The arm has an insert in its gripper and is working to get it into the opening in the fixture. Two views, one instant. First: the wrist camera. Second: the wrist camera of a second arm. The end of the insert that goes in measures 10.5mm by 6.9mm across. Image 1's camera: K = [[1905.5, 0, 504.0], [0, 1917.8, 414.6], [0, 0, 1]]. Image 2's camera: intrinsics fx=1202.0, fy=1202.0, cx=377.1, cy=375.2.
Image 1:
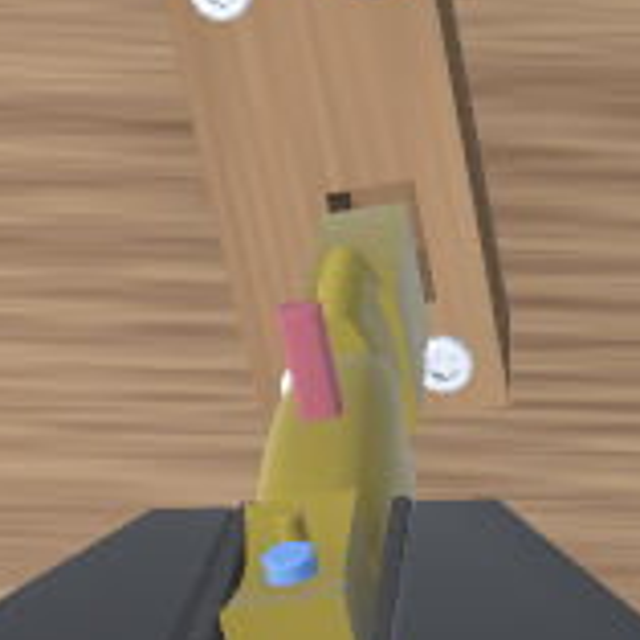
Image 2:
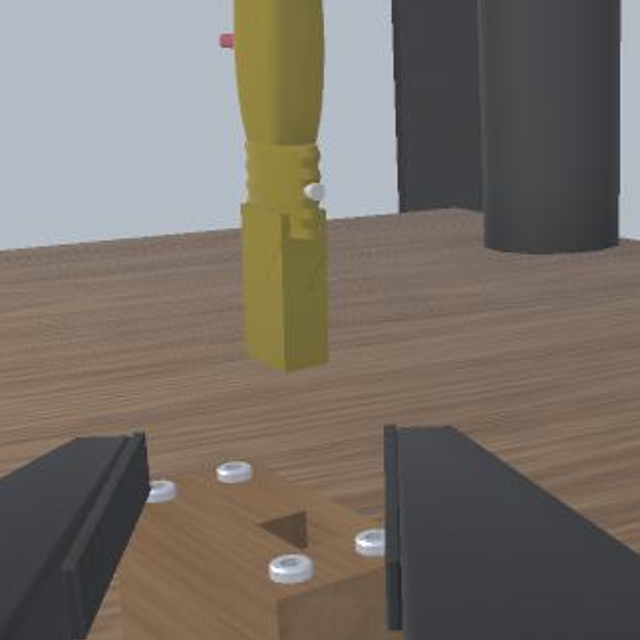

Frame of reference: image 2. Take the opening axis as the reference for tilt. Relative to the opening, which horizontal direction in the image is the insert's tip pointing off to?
Left
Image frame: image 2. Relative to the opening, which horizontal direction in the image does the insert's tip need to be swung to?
Right
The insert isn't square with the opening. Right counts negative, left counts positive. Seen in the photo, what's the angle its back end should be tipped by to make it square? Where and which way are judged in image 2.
2°
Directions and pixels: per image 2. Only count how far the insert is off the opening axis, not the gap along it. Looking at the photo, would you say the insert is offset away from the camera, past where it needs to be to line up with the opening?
Yes
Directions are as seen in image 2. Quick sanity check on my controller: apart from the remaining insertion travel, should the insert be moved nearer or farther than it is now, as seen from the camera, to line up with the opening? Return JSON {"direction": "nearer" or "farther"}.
{"direction": "nearer"}
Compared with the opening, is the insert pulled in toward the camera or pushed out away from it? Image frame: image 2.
Pushed out
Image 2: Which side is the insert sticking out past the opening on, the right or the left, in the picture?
left
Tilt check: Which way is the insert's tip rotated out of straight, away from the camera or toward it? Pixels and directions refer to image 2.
The tip is rotated 4° away from the camera.
